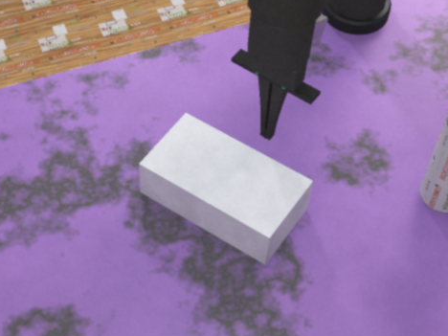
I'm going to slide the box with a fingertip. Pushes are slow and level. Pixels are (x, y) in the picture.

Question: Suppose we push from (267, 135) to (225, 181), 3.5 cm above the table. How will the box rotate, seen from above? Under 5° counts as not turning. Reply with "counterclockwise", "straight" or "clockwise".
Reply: straight
